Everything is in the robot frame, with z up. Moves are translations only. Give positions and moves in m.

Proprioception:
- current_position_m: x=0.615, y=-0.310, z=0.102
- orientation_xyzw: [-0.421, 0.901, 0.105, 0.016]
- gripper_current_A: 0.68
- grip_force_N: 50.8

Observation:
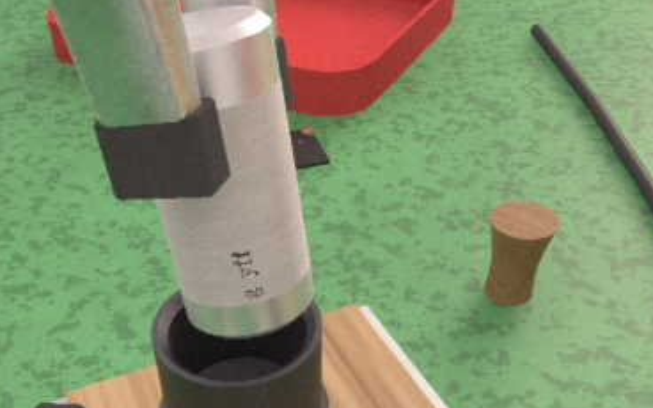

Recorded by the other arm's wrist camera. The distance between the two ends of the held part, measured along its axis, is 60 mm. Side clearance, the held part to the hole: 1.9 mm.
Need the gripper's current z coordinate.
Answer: 0.102
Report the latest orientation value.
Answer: [-0.421, 0.901, 0.105, 0.016]
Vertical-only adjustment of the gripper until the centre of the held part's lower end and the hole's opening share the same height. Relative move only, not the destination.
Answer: x=0.000, y=0.000, z=-0.005
